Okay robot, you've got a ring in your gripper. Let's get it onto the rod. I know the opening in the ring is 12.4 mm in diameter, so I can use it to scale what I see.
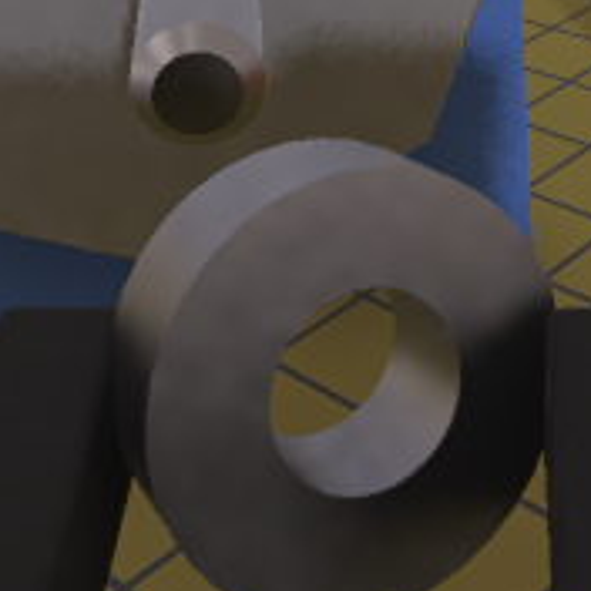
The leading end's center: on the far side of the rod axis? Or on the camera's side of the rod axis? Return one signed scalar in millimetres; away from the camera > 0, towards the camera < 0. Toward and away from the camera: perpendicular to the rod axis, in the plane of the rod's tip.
3.0
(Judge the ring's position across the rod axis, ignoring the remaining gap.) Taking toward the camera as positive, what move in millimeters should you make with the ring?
3.0 mm
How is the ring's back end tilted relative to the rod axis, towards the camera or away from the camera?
towards
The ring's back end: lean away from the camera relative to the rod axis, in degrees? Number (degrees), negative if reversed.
-15
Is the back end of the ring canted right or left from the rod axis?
right
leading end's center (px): (309, 341)
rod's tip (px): (197, 93)
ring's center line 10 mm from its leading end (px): (366, 389)
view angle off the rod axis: 25 deg
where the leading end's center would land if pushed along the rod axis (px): (285, 119)
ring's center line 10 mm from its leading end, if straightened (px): (319, 439)
